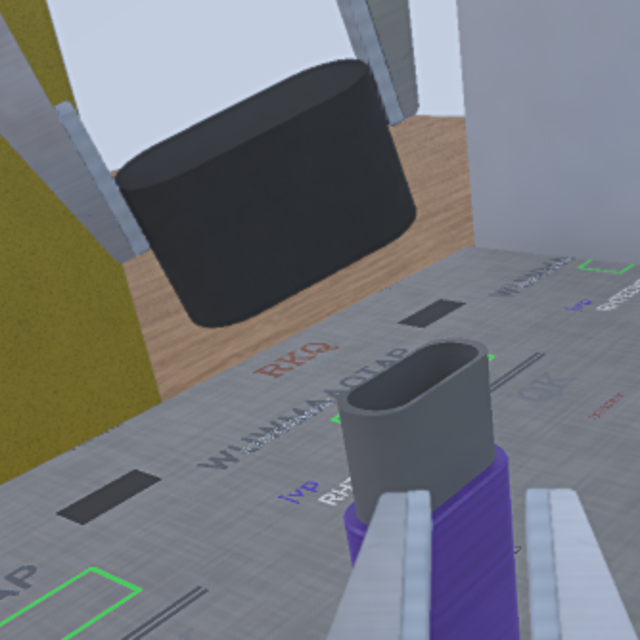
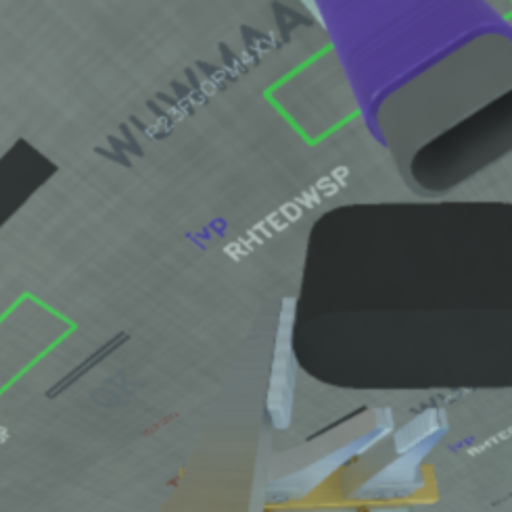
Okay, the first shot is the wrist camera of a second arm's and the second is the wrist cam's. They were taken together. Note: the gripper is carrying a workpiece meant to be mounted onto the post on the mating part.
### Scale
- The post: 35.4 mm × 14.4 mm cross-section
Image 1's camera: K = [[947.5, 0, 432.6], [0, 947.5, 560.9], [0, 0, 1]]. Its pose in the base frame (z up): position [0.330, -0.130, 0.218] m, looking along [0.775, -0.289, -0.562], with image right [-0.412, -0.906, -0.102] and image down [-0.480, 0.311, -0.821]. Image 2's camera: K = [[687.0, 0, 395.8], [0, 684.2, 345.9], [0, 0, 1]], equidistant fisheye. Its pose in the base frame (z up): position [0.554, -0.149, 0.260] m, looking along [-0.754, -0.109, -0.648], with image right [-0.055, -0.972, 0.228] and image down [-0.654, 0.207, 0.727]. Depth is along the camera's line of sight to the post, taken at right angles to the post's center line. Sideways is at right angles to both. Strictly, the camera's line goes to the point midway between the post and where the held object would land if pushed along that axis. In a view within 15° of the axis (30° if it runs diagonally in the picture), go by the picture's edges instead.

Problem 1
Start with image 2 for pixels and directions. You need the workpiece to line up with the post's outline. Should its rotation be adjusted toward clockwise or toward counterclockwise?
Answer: It should be adjusted toward counterclockwise.
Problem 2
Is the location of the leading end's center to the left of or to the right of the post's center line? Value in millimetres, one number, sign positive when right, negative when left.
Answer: -18
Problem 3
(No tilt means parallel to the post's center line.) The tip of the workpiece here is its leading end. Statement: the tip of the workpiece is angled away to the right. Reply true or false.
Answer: true
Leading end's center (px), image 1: (303, 262)
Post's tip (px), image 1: (414, 374)
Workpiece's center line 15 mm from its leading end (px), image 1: (263, 172)
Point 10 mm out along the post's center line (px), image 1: (408, 321)
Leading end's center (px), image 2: (428, 244)
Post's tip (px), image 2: (481, 139)
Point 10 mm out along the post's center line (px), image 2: (498, 166)
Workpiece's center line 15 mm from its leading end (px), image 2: (429, 312)
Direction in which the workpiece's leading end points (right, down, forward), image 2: [0.02, -0.79, 0.61]
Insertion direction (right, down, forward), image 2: [-0.23, -0.73, 0.65]
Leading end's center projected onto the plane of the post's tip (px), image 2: (394, 165)
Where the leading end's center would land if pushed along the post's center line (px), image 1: (328, 405)
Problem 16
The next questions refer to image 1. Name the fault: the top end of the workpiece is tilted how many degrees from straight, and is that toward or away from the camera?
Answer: 8 degrees toward the camera
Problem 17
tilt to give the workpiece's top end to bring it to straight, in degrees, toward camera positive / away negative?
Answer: -8°
